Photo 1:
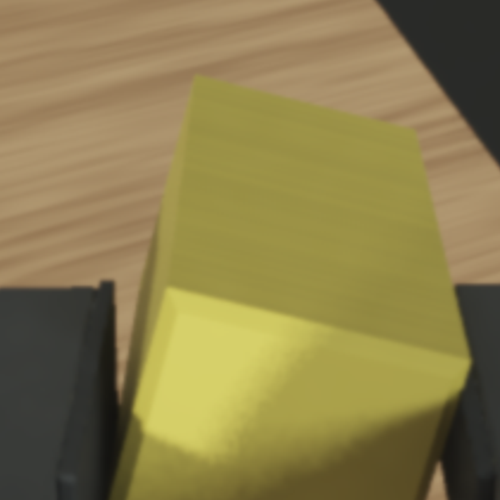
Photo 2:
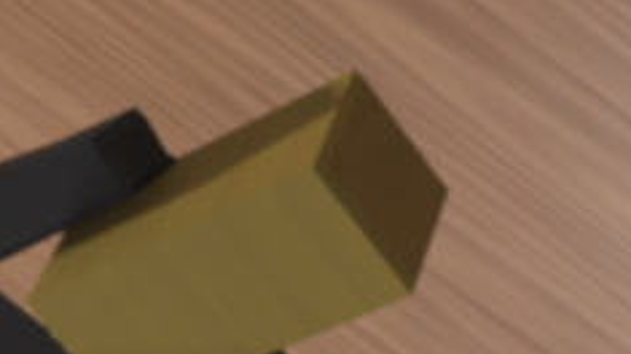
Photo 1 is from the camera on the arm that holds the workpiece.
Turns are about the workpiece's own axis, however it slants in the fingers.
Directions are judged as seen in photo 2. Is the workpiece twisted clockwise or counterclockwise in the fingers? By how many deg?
15° counterclockwise
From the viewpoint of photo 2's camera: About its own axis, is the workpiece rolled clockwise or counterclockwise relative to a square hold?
Counterclockwise
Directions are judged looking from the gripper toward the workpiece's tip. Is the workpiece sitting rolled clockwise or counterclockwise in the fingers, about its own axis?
Clockwise
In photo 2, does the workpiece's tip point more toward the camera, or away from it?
Toward
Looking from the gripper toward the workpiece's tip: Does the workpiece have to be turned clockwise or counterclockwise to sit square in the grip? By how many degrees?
15° counterclockwise
